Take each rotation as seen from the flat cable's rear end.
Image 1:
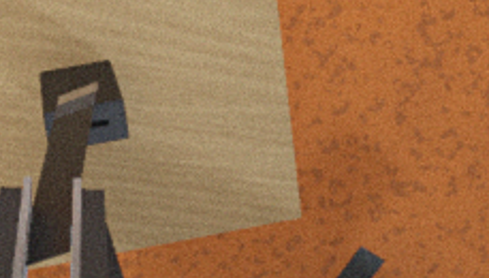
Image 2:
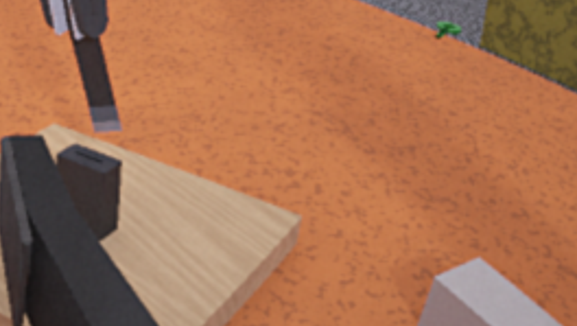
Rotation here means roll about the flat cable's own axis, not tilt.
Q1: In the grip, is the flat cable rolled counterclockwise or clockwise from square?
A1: counterclockwise
